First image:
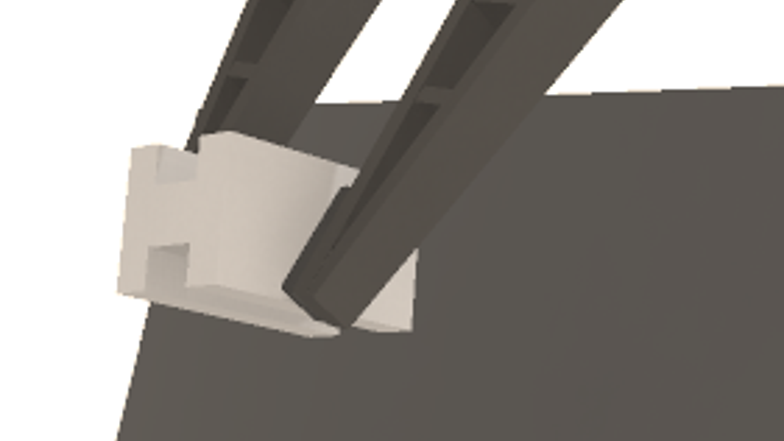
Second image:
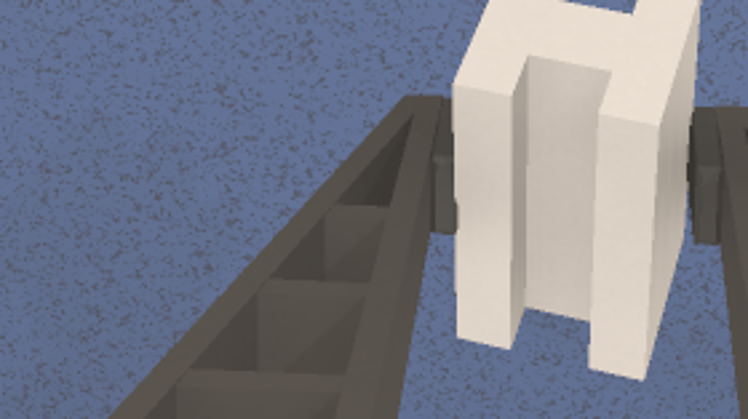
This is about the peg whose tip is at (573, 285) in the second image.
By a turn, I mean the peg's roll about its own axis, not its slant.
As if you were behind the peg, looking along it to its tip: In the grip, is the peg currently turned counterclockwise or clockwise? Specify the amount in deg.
clockwise, 13°
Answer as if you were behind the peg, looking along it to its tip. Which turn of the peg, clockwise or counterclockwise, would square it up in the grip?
counterclockwise
